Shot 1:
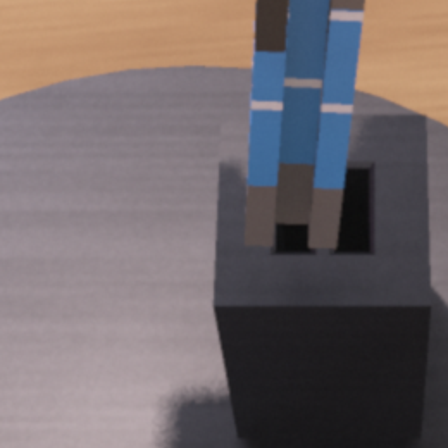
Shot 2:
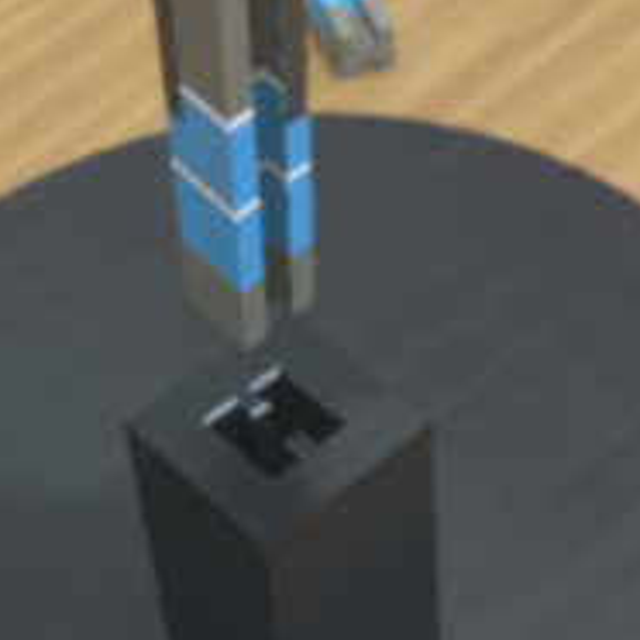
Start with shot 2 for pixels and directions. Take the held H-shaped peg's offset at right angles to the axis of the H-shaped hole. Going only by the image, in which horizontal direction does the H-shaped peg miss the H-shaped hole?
Leftward

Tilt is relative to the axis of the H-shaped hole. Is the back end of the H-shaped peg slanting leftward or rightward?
It slants rightward.

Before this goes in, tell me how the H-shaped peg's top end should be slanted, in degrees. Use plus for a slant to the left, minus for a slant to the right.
+2°

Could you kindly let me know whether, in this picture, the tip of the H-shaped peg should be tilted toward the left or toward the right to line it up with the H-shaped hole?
The tip should be tilted toward the right.

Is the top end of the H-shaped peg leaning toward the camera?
Yes

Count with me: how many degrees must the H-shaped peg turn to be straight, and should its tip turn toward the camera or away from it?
10 degrees, toward the camera.

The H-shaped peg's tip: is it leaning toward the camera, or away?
away

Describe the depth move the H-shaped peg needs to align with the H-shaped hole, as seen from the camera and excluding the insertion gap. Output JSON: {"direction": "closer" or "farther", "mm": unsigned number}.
{"direction": "closer", "mm": 6}

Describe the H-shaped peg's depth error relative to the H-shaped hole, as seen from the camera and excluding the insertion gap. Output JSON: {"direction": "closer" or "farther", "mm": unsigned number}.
{"direction": "farther", "mm": 6}

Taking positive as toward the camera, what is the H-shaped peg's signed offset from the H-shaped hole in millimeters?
-6 mm
